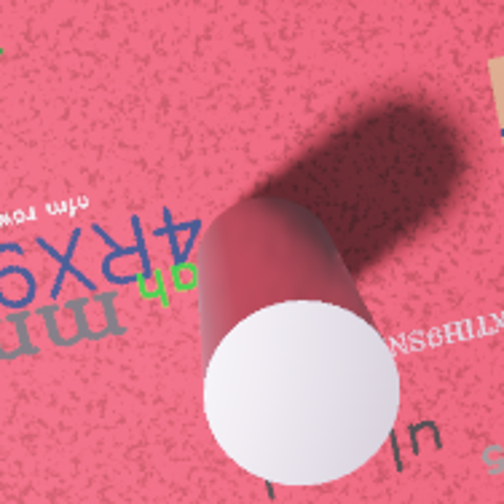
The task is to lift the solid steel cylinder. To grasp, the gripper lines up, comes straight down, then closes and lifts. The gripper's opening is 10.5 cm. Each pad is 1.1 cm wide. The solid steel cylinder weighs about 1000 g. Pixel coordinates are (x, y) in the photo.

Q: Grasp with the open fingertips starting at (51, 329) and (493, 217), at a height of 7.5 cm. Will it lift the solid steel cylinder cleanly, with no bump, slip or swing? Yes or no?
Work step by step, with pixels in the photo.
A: Way in: clear.
The fingers overlap it by 2.1 cm from their tips.
They meet a corner or a slope.
That's too steep for friction to hold.
Answer: No
